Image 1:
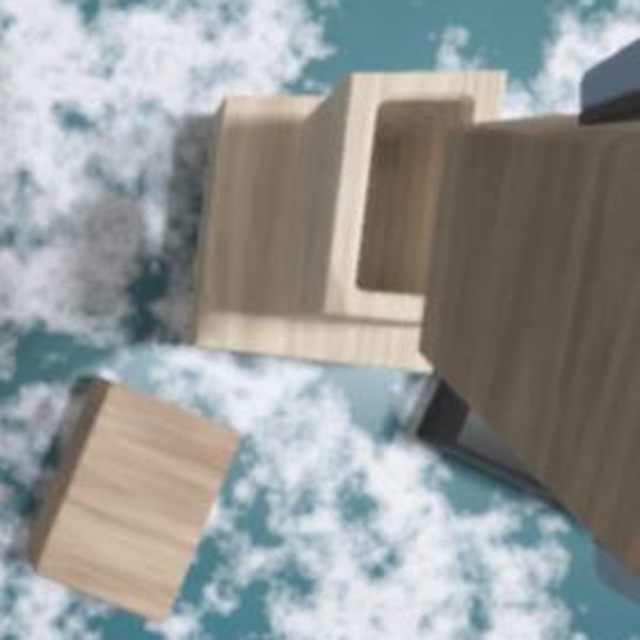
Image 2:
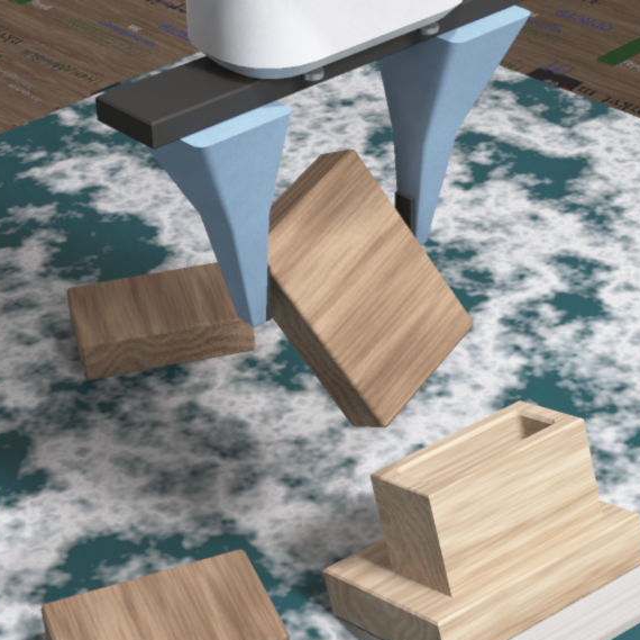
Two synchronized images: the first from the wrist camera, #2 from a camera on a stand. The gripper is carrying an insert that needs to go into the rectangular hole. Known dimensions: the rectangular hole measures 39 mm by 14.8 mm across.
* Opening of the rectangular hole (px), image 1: [411, 196]
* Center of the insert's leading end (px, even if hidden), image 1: [485, 244]
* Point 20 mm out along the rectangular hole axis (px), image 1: [478, 168]
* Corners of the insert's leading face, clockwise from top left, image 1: [453, 130], [560, 119], [515, 351], [422, 349]
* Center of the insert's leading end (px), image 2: [415, 376]
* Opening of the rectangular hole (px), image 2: [476, 445]
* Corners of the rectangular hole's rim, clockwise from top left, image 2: [397, 470], [517, 411], [554, 421], [432, 482]
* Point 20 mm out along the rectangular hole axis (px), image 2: [460, 372]
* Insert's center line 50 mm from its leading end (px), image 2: [301, 217]
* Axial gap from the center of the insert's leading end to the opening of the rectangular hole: 24.2 mm
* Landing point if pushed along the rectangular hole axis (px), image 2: [435, 466]
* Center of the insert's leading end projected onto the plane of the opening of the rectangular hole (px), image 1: [403, 261]
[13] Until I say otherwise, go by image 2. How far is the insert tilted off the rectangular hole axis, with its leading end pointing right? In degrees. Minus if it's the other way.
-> 20
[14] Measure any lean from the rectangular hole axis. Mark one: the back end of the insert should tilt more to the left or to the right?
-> right
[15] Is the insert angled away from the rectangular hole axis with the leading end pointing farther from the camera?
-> Yes
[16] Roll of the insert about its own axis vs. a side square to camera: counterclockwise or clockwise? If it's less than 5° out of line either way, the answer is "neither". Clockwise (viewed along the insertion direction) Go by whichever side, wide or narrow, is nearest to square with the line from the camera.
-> Counterclockwise
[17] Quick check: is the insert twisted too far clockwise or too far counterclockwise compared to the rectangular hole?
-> counterclockwise
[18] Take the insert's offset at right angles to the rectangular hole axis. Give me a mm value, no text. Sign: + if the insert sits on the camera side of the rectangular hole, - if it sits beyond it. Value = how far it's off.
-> 7.1
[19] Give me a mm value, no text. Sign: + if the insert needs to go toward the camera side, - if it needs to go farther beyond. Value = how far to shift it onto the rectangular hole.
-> -7.1
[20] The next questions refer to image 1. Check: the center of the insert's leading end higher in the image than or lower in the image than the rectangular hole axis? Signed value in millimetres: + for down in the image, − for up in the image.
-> 11.9
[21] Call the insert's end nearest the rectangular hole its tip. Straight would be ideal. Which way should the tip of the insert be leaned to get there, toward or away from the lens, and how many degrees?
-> Toward the lens, 14°
